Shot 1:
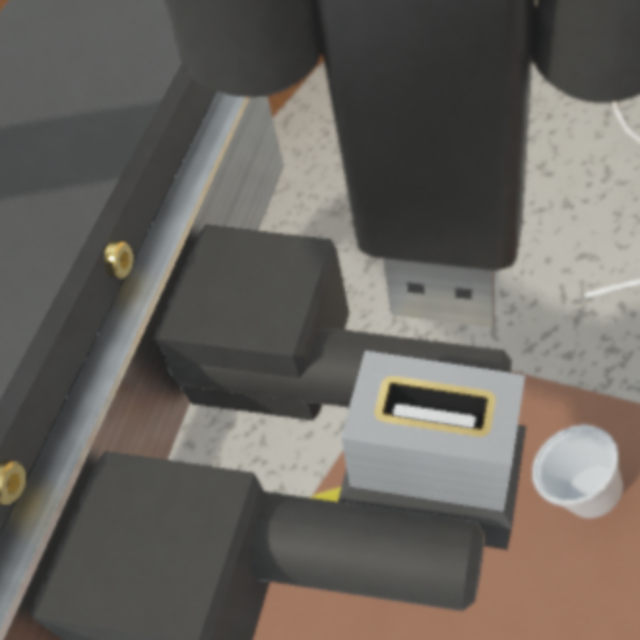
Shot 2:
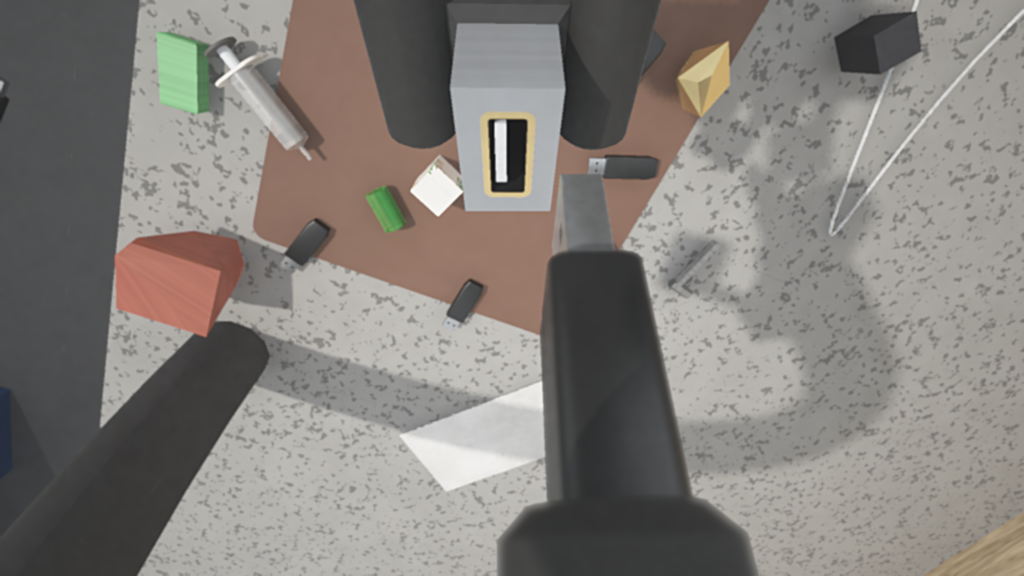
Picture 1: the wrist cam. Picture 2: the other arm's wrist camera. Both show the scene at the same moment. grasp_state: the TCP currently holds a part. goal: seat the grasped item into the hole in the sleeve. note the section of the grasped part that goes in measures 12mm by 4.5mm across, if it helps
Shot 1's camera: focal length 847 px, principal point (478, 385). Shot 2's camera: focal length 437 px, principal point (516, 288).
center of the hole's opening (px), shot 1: (435, 405)
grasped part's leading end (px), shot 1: (445, 307)
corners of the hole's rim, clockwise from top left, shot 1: (389, 381), (489, 397), (483, 431), (380, 415)
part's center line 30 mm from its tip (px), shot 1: (432, 92)
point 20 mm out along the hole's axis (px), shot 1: (436, 303)
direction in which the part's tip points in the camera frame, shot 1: [0.00, 0.54, 0.84]
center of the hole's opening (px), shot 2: (507, 158)
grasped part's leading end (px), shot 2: (574, 212)
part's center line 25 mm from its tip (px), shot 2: (598, 424)
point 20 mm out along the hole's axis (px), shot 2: (507, 291)
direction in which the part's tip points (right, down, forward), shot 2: [-0.01, -0.83, 0.56]
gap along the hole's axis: 9.3 mm
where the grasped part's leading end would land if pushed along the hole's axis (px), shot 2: (568, 157)
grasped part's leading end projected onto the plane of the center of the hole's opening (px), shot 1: (444, 352)
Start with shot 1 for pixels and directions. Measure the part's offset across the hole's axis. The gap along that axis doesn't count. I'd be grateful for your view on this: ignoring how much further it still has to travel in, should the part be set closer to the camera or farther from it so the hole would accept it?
closer
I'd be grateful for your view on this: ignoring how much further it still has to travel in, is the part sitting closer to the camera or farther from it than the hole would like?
farther
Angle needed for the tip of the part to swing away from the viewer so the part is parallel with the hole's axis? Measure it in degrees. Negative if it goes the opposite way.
0
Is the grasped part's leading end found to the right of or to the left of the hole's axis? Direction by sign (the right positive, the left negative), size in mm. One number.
0.9
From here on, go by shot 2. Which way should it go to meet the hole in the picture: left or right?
Left
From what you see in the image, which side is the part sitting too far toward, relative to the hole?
The right
